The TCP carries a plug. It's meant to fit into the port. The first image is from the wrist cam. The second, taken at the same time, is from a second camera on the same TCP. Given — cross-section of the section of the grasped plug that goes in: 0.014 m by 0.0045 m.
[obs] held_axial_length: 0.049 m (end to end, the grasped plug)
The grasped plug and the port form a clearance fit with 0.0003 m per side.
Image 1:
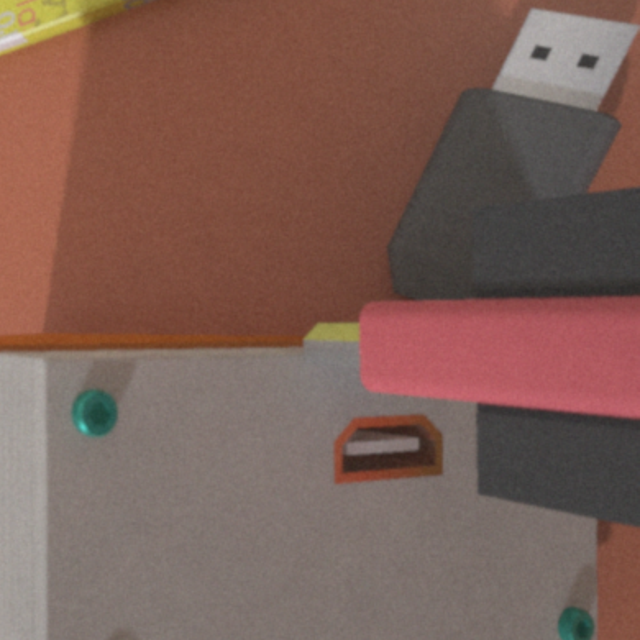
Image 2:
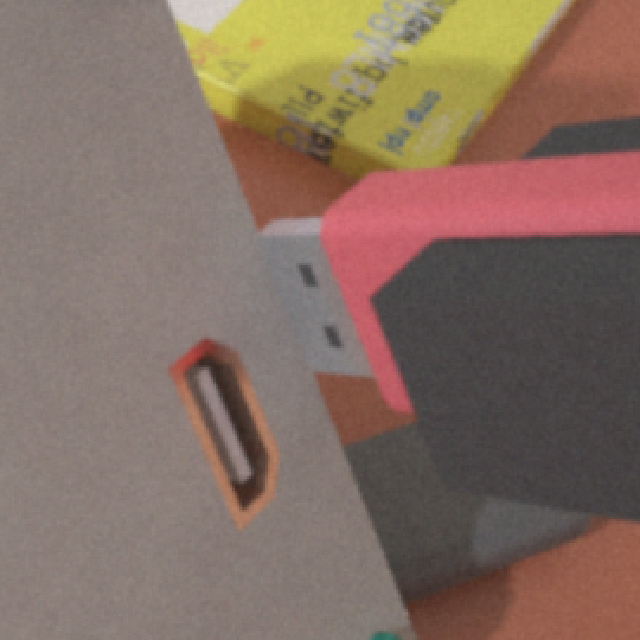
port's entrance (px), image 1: (389, 447)
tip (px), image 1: (350, 342)
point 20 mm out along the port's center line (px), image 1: (590, 480)
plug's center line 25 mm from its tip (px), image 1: (608, 351)
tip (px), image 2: (297, 291)
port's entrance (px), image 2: (231, 427)
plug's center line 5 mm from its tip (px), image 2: (342, 292)
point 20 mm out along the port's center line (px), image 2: (436, 464)
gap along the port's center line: 0.3 mm
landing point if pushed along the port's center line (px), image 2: (295, 291)
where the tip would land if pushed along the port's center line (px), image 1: (348, 342)
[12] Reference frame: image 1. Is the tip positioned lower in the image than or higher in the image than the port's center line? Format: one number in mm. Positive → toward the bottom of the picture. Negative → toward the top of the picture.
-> -11.6
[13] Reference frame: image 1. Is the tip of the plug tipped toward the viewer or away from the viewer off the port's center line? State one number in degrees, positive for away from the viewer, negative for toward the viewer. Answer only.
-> 1
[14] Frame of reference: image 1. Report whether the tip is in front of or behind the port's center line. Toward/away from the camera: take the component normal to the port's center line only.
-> in front
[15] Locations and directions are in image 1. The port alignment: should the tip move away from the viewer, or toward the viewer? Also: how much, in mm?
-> away, 7.5 mm
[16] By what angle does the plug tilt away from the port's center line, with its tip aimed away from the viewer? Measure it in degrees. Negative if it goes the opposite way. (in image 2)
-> 1
